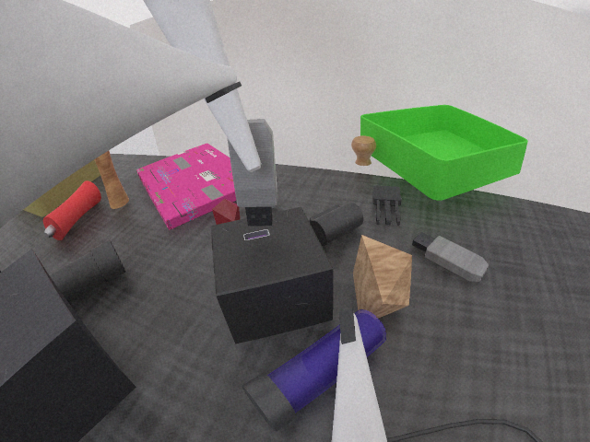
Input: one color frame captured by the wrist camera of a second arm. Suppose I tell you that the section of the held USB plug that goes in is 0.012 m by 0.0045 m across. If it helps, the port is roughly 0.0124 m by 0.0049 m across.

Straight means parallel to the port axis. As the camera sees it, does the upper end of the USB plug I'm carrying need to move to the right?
No

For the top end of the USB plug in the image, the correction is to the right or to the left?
left

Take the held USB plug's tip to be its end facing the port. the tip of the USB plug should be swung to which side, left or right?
right

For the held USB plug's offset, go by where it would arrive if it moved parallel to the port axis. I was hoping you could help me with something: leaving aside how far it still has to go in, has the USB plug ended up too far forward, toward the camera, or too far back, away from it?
forward

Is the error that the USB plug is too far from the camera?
No

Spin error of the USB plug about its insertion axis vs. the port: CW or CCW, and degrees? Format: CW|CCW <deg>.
CW 16

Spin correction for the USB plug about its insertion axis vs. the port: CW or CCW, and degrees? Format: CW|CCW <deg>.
CCW 16

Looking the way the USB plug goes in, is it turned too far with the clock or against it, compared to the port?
With it

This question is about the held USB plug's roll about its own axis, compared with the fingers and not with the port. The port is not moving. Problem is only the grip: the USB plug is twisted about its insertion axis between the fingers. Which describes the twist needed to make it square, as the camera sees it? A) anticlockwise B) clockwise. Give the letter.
A

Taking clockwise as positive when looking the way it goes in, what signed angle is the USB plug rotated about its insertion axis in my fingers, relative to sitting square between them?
15°

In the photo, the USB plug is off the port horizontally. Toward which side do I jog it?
The left side

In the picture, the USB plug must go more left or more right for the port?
More left
